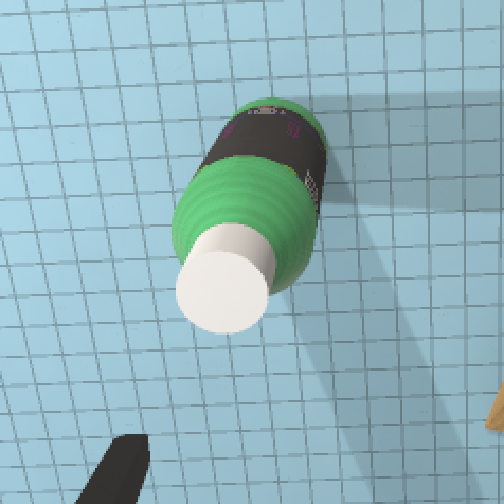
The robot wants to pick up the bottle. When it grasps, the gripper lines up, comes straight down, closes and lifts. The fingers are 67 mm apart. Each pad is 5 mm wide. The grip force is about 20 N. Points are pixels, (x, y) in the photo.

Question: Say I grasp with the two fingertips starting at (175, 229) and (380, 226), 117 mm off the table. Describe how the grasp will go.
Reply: A finger catches its edge, and pushes it aside.
